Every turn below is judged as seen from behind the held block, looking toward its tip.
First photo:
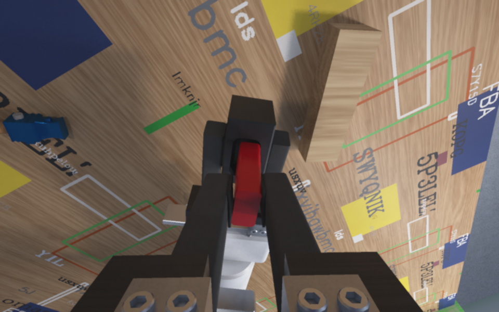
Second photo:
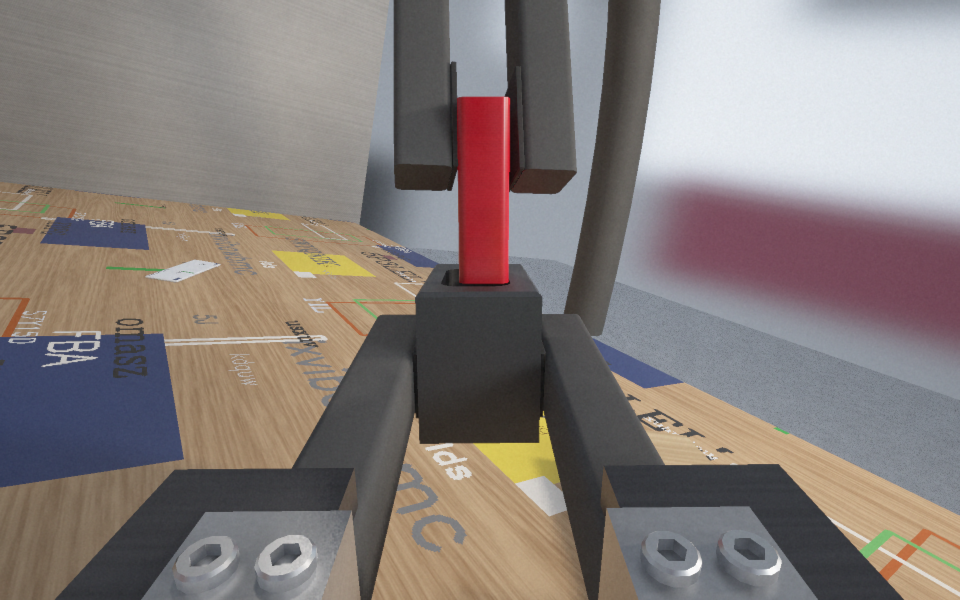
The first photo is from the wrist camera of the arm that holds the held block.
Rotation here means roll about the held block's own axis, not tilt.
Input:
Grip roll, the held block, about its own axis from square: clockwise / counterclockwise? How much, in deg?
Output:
Clockwise, 8.5°
